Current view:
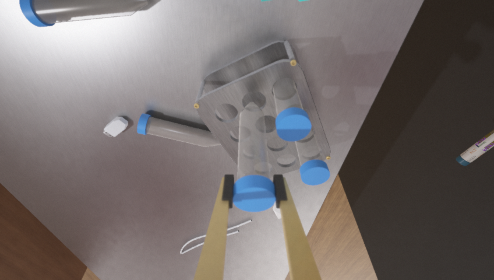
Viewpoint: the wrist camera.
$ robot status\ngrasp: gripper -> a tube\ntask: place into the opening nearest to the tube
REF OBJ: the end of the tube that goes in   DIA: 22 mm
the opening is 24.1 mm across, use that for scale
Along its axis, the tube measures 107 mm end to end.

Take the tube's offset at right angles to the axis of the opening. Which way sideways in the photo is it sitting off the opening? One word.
left
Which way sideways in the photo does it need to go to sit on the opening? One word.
right
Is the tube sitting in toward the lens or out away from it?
in
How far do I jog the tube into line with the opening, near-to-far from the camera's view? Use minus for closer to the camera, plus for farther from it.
+3 mm
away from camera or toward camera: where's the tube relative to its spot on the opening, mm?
toward camera, 3 mm
